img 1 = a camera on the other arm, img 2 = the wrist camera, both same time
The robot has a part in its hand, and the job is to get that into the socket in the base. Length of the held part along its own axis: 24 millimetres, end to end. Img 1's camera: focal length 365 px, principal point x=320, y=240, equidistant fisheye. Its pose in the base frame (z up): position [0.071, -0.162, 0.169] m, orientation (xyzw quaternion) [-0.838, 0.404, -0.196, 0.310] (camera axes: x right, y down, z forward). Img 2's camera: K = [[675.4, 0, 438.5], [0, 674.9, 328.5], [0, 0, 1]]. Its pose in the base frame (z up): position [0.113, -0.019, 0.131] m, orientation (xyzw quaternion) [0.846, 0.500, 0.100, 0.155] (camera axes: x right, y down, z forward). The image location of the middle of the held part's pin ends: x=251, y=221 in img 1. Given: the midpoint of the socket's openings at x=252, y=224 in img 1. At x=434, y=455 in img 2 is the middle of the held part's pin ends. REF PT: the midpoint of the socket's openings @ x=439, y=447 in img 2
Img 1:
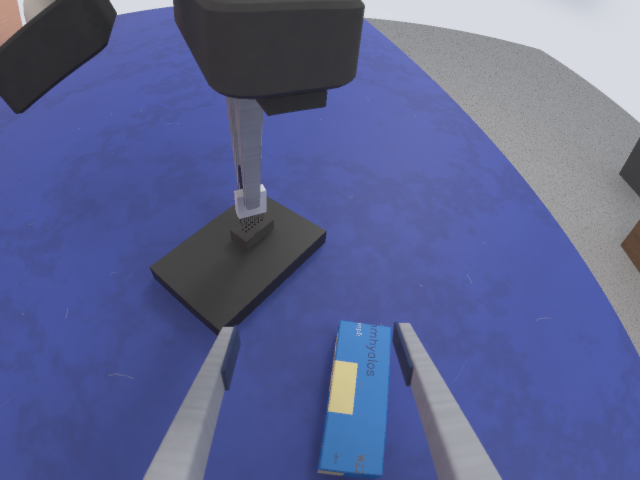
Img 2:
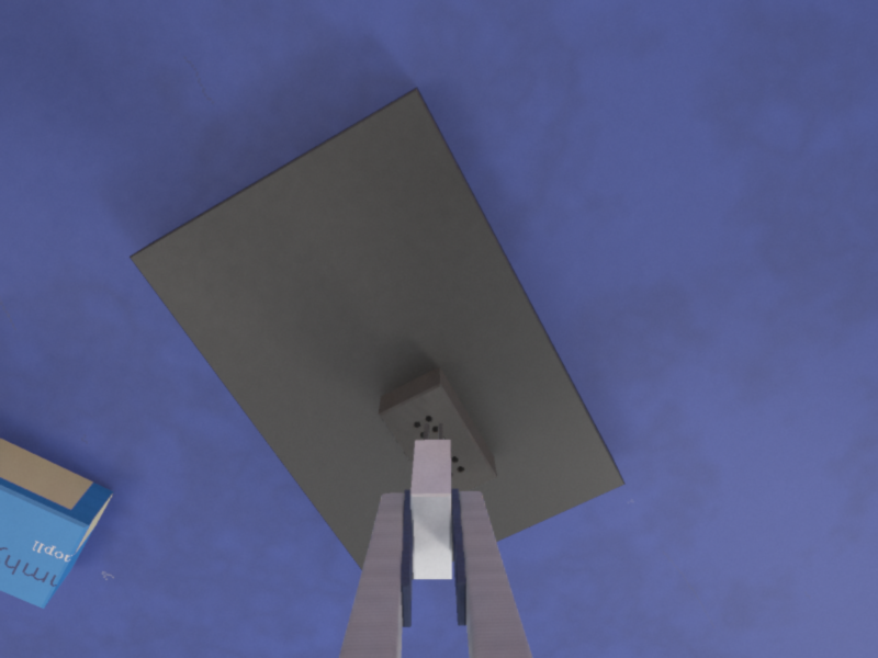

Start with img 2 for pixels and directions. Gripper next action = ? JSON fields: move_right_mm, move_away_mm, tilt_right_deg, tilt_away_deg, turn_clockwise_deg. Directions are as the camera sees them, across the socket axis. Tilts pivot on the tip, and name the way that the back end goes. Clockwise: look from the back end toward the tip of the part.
{"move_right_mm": 0.9, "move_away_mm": 0.3, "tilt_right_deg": 1, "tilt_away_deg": 0, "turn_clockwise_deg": -28}

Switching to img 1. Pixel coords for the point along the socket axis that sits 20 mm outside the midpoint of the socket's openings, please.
x=250, y=198

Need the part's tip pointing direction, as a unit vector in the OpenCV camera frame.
[-0.09, 0.66, 0.74]

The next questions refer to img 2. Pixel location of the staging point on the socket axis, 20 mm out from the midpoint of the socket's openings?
x=440, y=511

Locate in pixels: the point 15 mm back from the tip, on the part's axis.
x=432, y=504

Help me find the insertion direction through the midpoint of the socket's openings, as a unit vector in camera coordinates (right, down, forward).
[-0.01, -0.36, 0.93]

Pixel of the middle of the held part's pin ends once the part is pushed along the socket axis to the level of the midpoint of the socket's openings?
x=434, y=446

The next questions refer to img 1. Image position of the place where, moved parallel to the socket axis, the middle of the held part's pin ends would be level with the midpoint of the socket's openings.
x=252, y=225

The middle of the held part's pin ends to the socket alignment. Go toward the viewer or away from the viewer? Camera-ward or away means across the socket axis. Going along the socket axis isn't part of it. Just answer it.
Away

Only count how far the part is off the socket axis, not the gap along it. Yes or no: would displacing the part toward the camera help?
No
